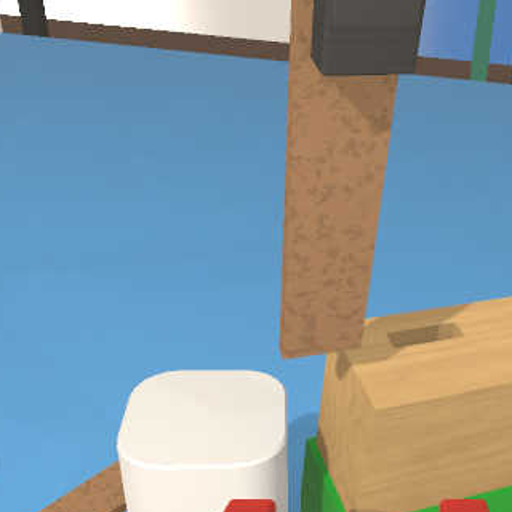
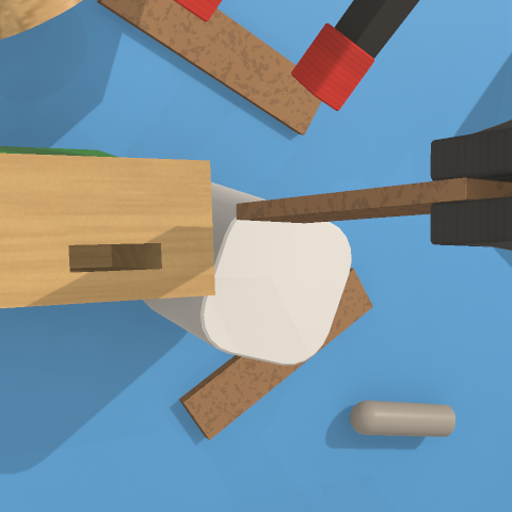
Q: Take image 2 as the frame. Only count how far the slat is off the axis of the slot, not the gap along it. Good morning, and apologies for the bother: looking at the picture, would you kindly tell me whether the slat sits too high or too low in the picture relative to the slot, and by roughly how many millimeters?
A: Too high, by 9.1 mm

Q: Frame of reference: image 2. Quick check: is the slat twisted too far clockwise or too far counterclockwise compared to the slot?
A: clockwise

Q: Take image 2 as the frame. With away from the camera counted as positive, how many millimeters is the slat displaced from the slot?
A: 33.2 mm

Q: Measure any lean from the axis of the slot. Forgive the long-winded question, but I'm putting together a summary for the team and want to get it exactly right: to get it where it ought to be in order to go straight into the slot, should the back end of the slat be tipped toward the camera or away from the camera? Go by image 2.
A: Toward
